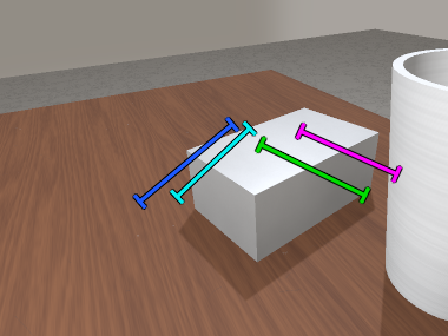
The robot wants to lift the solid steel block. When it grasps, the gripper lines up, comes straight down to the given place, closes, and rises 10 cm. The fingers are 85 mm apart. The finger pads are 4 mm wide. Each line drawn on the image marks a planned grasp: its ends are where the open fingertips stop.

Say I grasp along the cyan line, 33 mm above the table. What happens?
It slips out as the fingers close.
